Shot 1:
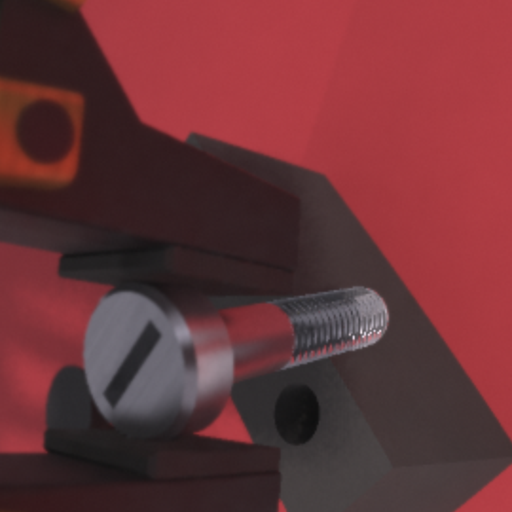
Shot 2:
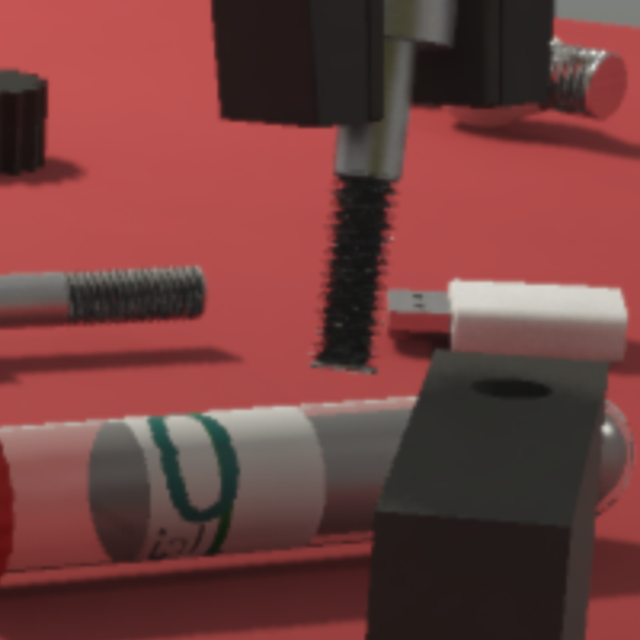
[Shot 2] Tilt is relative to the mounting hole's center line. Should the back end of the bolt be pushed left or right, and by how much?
Left, 3°

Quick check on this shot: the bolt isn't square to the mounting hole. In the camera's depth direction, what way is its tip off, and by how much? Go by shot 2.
Toward the camera, 15°

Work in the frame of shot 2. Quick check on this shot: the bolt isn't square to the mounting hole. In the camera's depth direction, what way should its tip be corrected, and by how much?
Away from the camera, 15°

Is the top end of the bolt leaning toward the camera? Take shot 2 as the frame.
No

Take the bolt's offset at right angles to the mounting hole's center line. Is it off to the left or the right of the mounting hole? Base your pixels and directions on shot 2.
left
